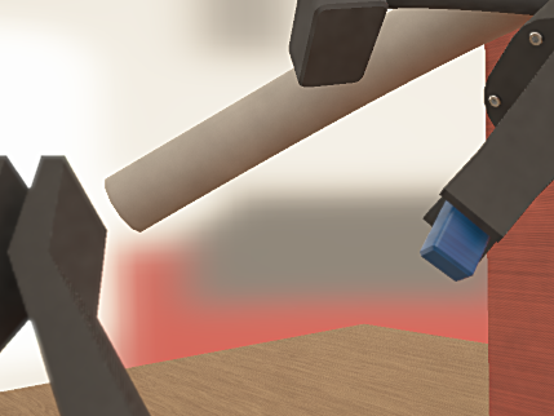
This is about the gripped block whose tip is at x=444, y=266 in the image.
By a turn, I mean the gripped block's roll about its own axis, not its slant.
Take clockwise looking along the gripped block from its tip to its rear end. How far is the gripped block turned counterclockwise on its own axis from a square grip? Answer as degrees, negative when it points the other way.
-14
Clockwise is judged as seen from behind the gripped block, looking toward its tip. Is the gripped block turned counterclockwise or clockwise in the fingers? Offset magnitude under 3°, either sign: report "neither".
counterclockwise
